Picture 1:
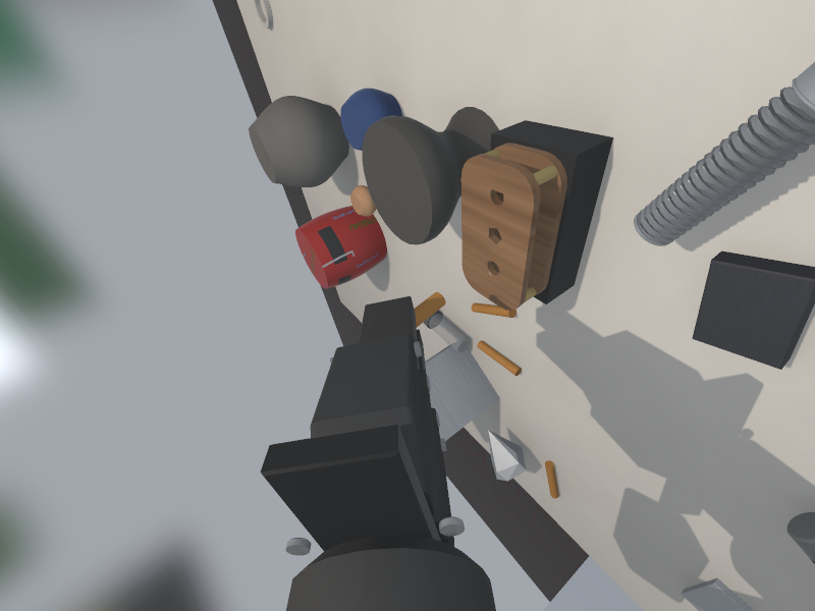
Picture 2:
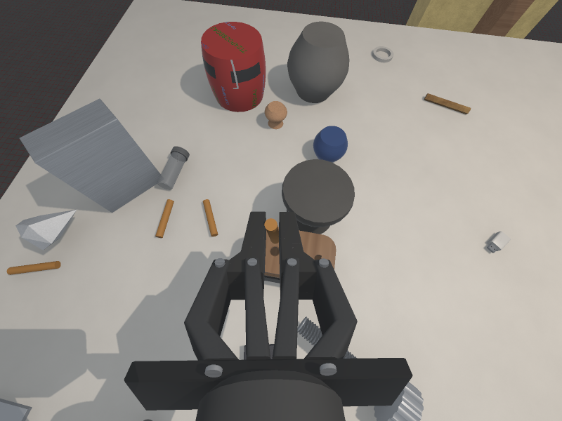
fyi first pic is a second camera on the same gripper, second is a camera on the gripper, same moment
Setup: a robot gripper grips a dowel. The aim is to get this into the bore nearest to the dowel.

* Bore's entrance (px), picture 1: (492, 268)
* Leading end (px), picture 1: (439, 298)
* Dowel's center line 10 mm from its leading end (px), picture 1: (424, 310)
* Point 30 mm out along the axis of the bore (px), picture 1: (447, 295)
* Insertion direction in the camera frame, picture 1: [0.81, -0.46, 0.37]
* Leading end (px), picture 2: (275, 238)
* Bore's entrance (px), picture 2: (274, 251)
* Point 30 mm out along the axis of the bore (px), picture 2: (275, 241)
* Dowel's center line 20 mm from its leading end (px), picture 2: (273, 233)
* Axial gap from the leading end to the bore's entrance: 33.9 mm
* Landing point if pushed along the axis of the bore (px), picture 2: (274, 250)
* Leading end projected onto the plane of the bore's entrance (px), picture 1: (491, 268)

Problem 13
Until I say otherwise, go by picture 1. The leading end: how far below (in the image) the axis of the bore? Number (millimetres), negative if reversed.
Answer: -0.5

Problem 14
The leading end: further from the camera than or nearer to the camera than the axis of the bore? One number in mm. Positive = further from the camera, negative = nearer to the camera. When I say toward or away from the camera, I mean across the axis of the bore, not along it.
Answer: 0.6
